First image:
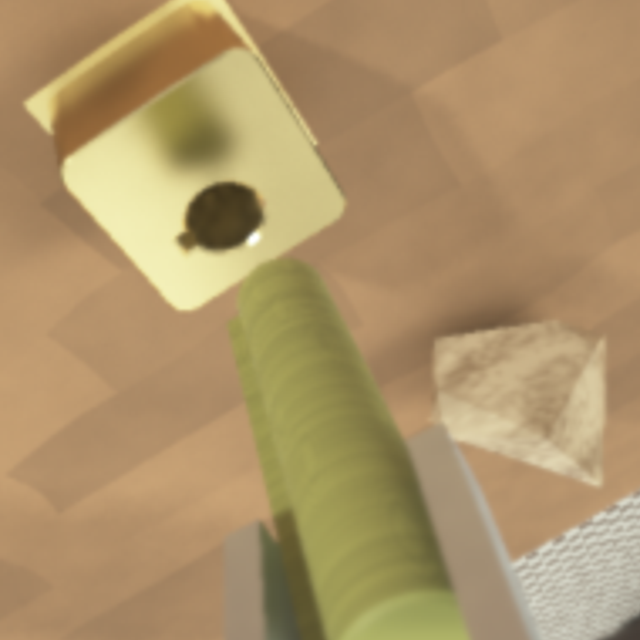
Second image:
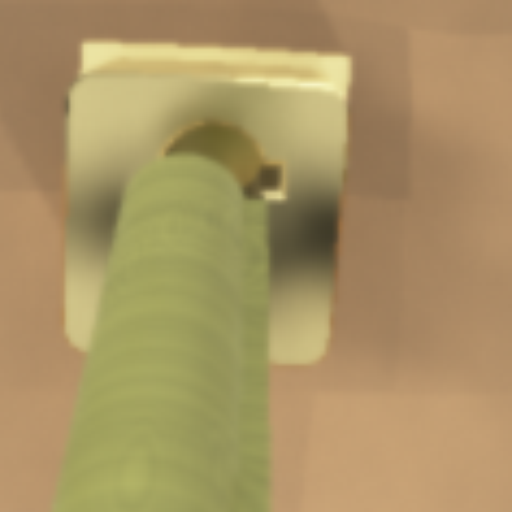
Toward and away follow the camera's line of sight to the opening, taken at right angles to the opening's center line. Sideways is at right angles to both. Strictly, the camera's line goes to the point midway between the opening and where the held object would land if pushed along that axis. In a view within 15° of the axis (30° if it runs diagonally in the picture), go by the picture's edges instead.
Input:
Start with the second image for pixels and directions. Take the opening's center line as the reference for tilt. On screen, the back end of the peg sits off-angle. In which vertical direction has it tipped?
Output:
Down
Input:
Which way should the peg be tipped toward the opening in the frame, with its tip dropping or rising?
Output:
dropping
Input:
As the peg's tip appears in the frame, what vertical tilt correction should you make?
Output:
Tip tilted down
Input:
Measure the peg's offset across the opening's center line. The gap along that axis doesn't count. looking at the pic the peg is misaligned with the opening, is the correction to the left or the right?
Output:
to the right
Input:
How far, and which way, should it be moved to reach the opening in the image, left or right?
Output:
2.9 mm right
